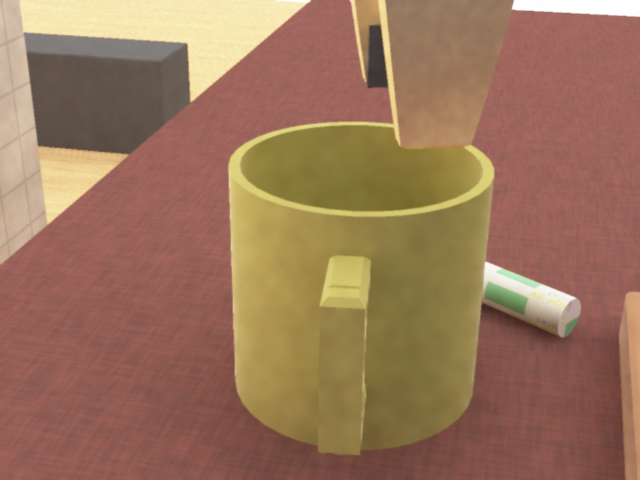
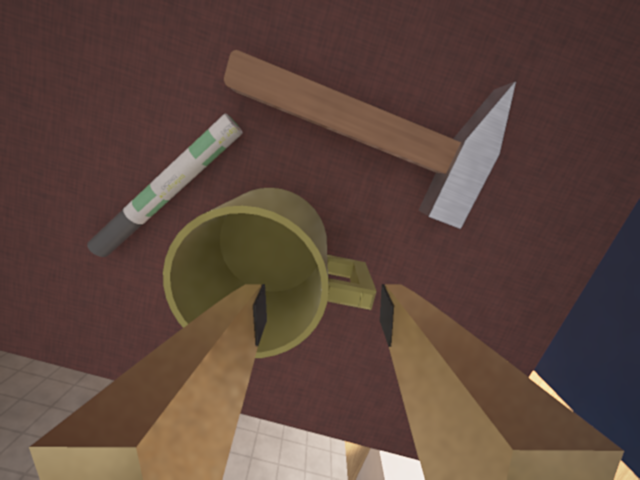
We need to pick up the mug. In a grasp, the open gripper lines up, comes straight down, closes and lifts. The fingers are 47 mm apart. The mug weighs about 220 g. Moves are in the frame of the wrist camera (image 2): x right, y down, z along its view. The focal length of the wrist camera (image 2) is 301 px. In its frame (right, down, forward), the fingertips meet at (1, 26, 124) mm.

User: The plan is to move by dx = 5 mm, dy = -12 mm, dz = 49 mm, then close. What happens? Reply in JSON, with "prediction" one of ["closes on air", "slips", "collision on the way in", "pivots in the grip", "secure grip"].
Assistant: {"prediction": "secure grip"}

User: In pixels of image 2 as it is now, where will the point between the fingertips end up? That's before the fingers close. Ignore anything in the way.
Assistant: (330, 263)
